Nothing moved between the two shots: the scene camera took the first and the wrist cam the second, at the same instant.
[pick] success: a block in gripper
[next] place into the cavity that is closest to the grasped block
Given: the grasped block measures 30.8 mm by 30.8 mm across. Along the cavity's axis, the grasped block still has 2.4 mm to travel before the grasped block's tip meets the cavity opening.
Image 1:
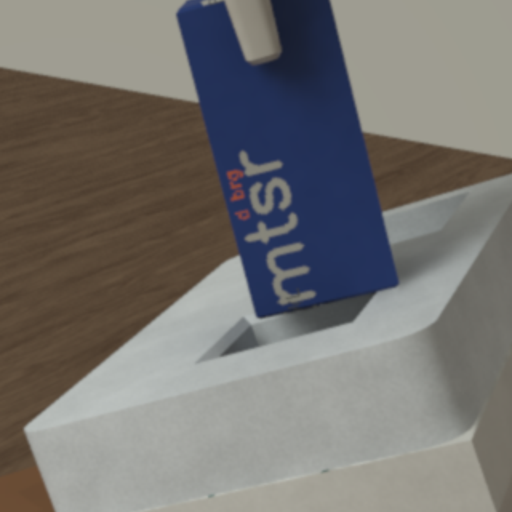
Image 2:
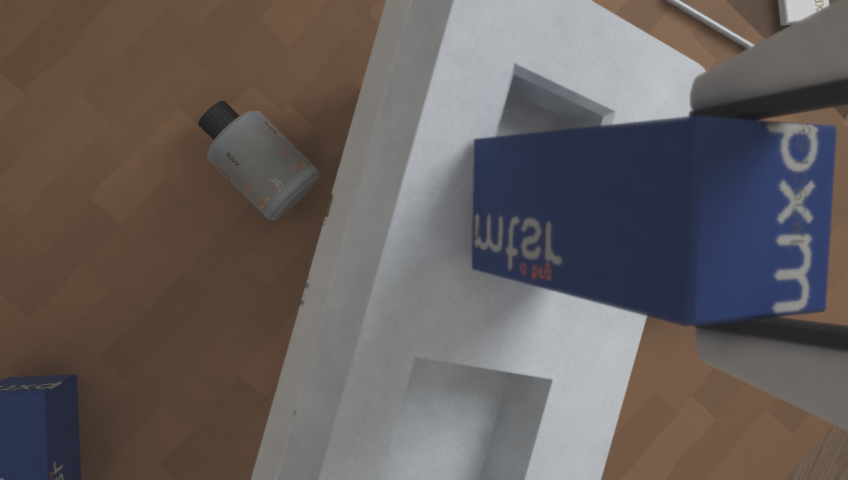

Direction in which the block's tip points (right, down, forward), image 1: [0.27, 0.94, 0.20]
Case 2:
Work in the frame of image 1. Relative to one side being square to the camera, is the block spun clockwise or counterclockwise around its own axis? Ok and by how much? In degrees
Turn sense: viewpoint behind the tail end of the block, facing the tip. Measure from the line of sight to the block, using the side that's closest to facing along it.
2° clockwise
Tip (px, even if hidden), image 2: (526, 204)
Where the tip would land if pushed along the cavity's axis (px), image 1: (329, 296)
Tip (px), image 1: (325, 286)
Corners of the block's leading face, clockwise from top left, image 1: (262, 285), (387, 255), (396, 287), (260, 319)
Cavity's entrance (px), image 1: (294, 319)
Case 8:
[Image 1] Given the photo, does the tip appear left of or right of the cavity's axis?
Right
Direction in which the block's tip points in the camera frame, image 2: [-0.41, -0.08, 0.91]
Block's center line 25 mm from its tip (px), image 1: (298, 178)
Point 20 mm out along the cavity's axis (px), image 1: (263, 232)
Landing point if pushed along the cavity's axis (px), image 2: (520, 203)
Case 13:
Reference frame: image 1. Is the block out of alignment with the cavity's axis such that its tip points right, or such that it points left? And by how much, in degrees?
5° left
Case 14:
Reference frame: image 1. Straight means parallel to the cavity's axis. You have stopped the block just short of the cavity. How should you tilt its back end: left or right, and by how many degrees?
Left, 5°
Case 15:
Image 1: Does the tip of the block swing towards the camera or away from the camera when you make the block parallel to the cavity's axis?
Towards
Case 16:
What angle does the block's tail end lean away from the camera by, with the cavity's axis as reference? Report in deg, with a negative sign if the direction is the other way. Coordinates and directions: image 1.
-4
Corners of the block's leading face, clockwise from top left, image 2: (475, 142), (576, 146), (572, 260), (473, 265)
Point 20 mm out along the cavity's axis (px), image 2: (605, 160)
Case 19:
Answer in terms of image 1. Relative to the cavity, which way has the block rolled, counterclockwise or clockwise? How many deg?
15° counterclockwise
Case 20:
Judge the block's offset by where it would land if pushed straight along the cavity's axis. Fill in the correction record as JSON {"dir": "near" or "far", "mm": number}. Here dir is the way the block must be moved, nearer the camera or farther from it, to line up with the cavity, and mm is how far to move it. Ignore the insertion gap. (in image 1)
{"dir": "near", "mm": 11.3}
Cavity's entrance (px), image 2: (548, 156)
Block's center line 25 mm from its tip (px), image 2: (590, 208)
